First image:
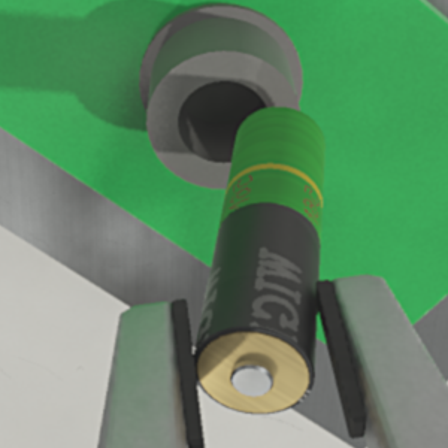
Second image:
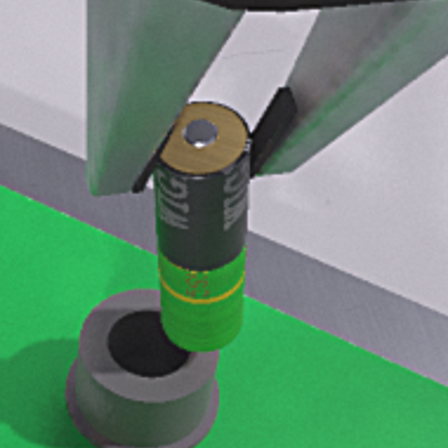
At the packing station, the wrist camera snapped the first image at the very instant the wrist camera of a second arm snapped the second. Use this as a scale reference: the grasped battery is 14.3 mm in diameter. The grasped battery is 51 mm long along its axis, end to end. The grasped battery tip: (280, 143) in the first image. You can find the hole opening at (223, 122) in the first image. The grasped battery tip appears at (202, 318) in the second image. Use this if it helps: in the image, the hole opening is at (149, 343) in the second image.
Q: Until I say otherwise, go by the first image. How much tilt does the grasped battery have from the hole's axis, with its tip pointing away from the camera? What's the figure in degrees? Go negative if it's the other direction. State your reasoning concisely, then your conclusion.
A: Tip at (280, 143)
50 mm back along its center line: (252, 374)
If it were straight, that would be at (318, 349)
The difference has a component of 21.1 px farther from the camera
At about 6.77 px/mm, that's 21.1 / 6.77 = 3.1 mm
Its tail end leans asin(3.1 / 50) = 4° that way, so its tip points closer to the camera
So: -4

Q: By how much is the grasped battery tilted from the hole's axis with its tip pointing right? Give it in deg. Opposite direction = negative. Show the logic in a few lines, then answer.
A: Tip at (280, 143)
50 mm back along its center line: (252, 374)
If it were straight, that would be at (318, 349)
The difference has a component of 68.1 px left
At about 8.77 px/mm, that's 68.1 / 8.77 = 7.8 mm
Its tail end leans asin(7.8 / 50) = 9° that way, so its tip points right
So: 9

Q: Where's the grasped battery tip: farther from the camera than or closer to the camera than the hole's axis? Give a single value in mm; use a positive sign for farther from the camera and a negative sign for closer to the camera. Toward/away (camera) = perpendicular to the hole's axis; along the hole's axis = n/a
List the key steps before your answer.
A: The first image: tip at (280, 143), hole at (223, 122)
The second image: tip at (202, 318), hole at (149, 343)
Let g be the gap along the axis, d the offset away from the first image's camera, and s the offset to the right in the first image
s ≈ 8.7 mm
In the first image it looks 4.0 mm out along the axis: 0.45 g + 0.89 d - 0.06 s = 4.0
In the second image it looks 5.7 mm out along the axis: 0.6 g - 0.72 d + 0.35 s = 5.7
Solving: g = 6.5 mm, d = 1.8 mm
So: 1.8

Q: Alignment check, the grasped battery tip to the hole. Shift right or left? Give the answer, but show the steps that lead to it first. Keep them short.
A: Tip at (280, 143), hole at (223, 122)
Gap along the axis ≈ 6.6 mm
Pushed straight in, it lands at (277, 125)
Its miss has a component of 52.6 px right
Scale that way ≈ 6.02 px/mm
Offset = 52.6 / 6.02 = 8.7 mm
So: left
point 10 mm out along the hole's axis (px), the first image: (225, 151)
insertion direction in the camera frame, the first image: [0.00, -0.47, 0.88]
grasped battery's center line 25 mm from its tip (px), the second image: (201, 237)
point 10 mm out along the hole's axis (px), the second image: (154, 309)
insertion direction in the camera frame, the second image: [0.01, 0.60, 0.80]
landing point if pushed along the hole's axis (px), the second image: (197, 340)

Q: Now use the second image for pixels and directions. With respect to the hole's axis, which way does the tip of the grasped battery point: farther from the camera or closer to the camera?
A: farther
